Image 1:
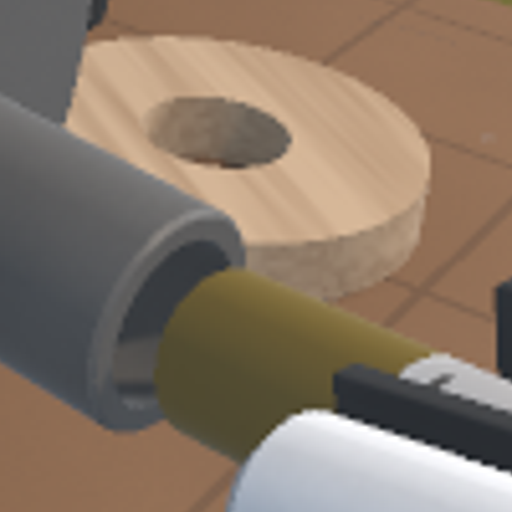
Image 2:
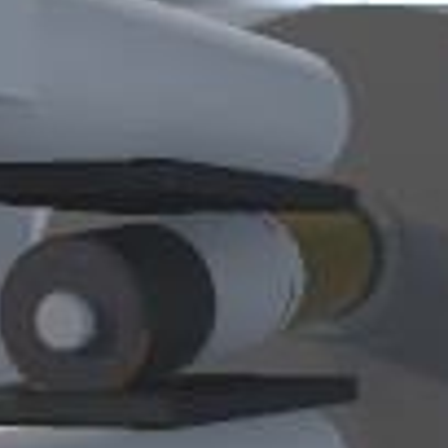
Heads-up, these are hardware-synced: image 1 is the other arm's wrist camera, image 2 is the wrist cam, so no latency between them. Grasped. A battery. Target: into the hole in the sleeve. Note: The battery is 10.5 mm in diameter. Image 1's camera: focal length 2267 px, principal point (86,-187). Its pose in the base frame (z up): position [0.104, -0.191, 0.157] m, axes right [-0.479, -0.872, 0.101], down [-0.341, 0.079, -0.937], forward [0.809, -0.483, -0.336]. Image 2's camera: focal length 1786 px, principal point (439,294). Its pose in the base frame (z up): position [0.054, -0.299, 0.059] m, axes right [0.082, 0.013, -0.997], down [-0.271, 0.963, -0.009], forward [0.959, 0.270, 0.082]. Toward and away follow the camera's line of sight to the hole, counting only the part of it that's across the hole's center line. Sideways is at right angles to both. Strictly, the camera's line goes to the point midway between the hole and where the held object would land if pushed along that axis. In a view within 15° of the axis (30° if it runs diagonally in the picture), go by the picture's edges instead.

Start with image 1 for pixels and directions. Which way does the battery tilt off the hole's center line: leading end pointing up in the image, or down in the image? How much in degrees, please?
Down, 3 degrees
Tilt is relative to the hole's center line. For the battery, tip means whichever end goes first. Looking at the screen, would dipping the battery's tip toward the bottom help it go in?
No
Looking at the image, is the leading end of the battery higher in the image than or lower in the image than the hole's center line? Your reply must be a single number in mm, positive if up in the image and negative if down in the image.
-0.1
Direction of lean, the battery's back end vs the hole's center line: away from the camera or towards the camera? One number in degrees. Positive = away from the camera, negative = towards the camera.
-15
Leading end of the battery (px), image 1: (217,351)
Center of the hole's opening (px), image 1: (173,324)
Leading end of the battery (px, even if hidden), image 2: (315,255)
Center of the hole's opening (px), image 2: (321,255)
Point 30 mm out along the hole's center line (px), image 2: (258,223)
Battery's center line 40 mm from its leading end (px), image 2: (100,312)
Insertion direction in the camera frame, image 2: [0.08, 0.06, 1.00]
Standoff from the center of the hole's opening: 3.6 mm
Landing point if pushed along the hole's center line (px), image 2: (321,258)
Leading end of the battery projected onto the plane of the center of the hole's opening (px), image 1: (171,325)
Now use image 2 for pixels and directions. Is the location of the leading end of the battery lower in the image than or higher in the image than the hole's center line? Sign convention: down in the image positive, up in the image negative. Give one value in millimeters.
0.2
